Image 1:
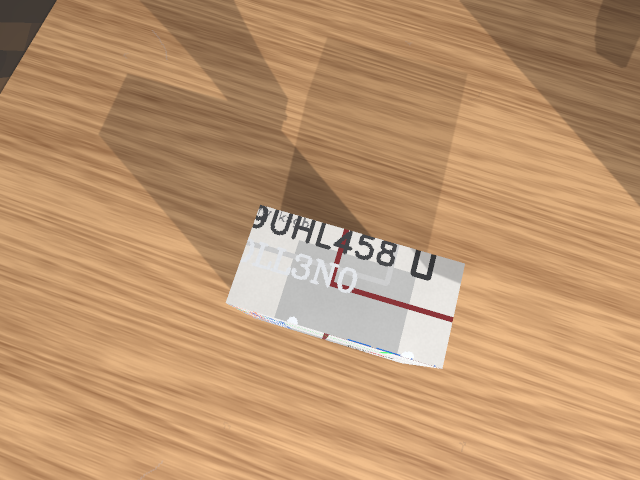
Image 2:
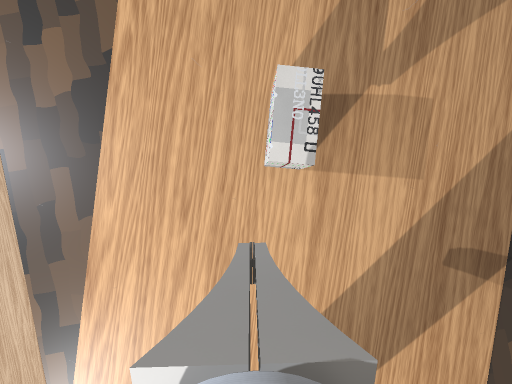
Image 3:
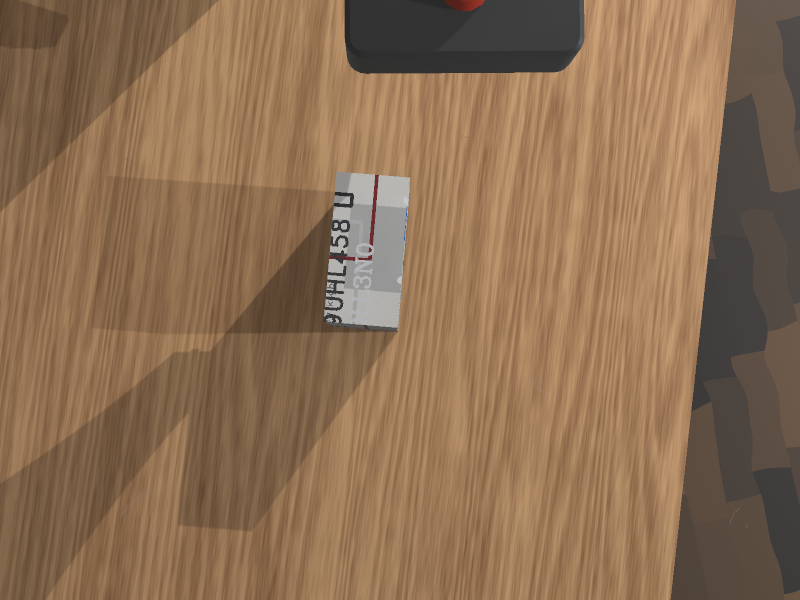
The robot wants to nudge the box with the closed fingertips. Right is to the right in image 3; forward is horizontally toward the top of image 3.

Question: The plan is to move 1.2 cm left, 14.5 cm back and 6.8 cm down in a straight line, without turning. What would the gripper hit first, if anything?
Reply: The box
